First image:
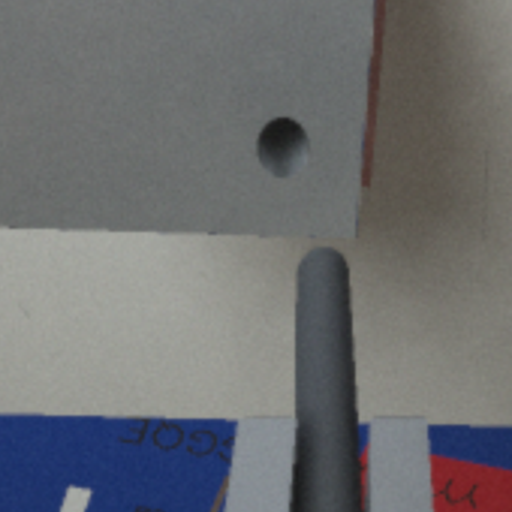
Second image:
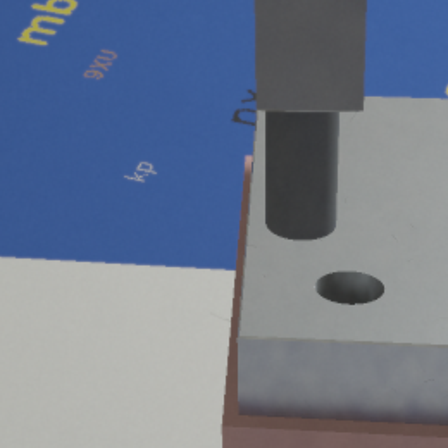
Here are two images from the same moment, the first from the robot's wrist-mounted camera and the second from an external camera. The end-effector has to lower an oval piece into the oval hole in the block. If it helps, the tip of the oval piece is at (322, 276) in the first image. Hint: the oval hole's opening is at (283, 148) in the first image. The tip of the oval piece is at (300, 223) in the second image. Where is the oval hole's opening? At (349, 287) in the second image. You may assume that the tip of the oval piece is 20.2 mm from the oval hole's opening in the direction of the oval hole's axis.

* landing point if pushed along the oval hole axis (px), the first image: (327, 191)
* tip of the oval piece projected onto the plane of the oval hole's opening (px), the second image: (299, 316)
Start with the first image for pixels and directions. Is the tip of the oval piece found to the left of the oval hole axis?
no
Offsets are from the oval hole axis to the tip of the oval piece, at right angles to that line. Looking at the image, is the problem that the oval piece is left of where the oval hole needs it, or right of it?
It's right of it.
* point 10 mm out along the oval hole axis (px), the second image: (351, 242)
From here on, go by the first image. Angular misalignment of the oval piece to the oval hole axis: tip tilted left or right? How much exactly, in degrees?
3° left
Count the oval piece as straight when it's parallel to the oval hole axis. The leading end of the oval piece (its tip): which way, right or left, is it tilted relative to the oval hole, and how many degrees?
Left, 3°
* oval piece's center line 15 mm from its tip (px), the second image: (301, 152)
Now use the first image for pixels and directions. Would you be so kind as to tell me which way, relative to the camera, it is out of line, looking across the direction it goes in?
Away from the camera
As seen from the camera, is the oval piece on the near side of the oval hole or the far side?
far
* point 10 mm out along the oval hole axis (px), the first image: (278, 186)
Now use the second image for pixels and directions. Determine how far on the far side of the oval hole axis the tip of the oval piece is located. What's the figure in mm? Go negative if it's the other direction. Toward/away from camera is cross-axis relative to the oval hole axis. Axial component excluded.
-7.5
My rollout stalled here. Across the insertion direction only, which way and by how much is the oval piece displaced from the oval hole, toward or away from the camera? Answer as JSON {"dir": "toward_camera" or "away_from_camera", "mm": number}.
{"dir": "toward_camera", "mm": 7.5}
